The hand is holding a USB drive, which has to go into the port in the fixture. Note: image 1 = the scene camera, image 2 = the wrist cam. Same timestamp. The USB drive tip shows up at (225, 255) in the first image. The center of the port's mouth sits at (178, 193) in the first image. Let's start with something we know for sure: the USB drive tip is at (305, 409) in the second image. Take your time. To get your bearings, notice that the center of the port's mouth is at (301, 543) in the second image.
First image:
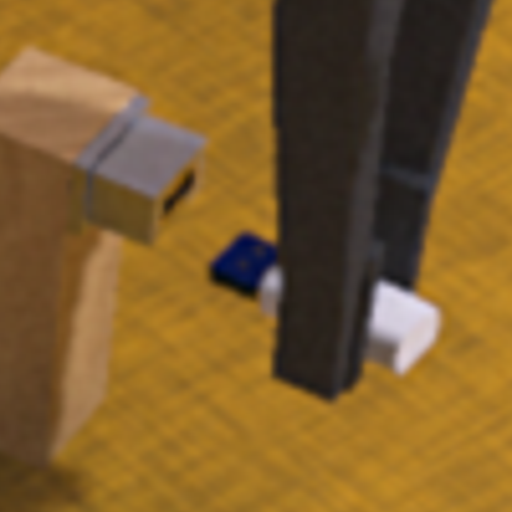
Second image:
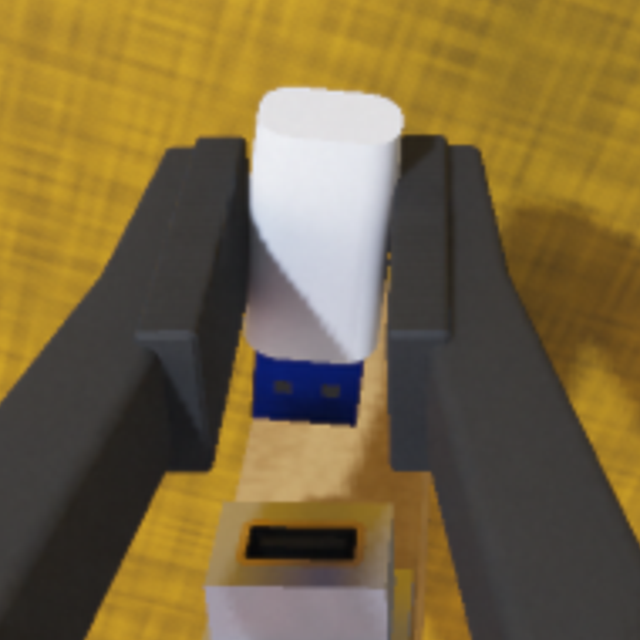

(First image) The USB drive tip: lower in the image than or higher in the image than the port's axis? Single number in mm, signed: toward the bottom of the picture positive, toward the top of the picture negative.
7.1
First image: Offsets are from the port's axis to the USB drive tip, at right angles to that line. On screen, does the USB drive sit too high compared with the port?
No
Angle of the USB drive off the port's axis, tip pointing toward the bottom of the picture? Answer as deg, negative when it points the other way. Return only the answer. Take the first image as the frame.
-1
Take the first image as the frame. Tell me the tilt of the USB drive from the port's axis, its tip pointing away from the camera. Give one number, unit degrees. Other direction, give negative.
8
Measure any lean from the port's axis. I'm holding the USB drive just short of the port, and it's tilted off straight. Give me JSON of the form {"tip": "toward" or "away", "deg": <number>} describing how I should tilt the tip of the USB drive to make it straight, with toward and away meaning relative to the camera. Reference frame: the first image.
{"tip": "toward", "deg": 8}
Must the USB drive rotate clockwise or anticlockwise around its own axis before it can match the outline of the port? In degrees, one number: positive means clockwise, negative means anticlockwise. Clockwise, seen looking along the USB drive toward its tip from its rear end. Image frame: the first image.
2
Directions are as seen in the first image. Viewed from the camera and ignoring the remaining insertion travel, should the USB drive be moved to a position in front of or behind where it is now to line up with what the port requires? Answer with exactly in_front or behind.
in_front
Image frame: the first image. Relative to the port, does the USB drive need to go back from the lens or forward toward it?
Forward toward the lens, 6.8 mm.
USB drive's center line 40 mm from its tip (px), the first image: (412, 338)
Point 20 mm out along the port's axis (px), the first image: (276, 233)
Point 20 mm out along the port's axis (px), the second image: (291, 406)
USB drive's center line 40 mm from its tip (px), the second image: (330, 123)
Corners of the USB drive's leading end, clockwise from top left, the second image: (255, 390), (358, 399), (356, 429), (250, 420)
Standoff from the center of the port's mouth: 10.7 mm
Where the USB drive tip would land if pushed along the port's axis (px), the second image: (310, 478)
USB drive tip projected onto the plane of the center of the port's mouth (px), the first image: (173, 234)
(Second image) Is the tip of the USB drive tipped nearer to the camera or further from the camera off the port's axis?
Further
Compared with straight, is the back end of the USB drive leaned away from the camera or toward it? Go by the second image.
Toward the camera
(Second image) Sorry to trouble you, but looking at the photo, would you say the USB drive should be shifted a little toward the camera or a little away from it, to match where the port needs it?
toward
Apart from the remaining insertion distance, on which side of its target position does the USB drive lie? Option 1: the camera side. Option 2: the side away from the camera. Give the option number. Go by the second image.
2
